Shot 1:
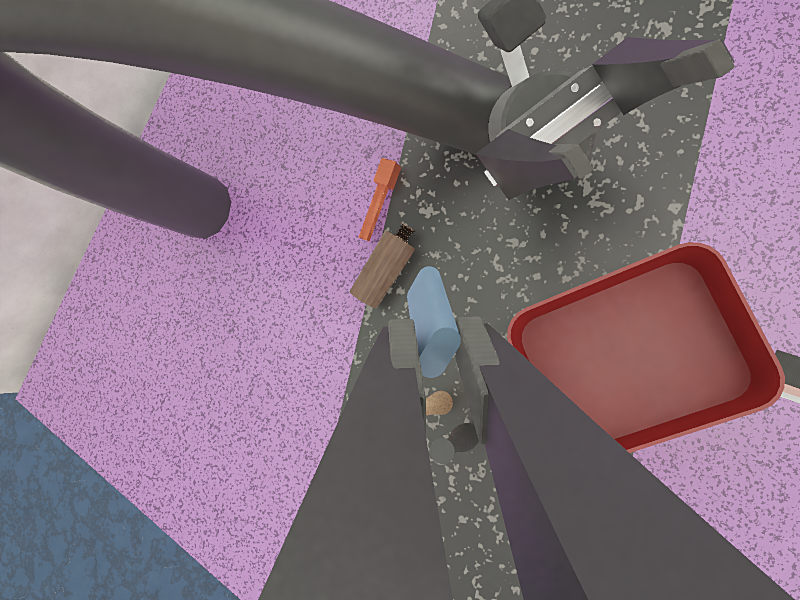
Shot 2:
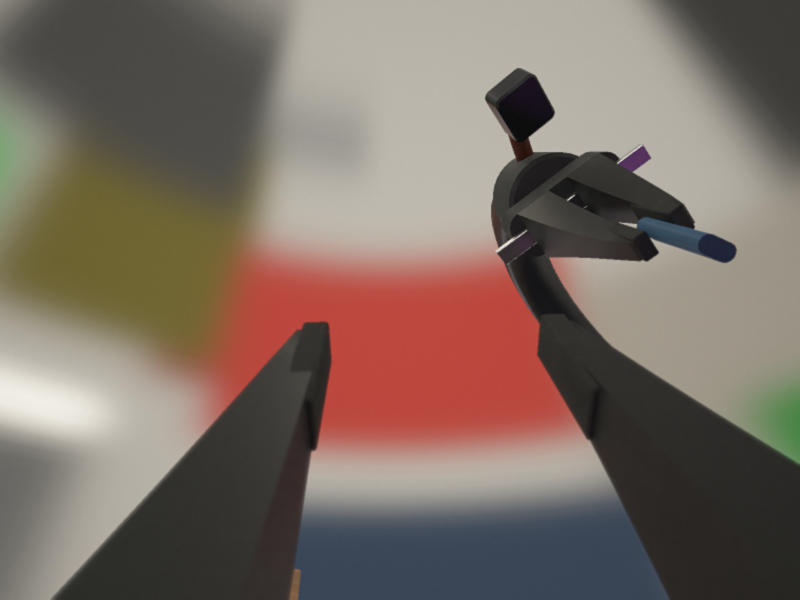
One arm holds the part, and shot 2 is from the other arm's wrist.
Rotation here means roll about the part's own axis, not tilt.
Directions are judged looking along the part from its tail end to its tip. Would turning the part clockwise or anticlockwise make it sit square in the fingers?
anticlockwise
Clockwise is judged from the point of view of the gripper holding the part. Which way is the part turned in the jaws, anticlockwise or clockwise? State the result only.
clockwise
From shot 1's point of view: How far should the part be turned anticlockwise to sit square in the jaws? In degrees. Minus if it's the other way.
+29
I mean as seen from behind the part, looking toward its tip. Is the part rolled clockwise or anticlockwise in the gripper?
clockwise
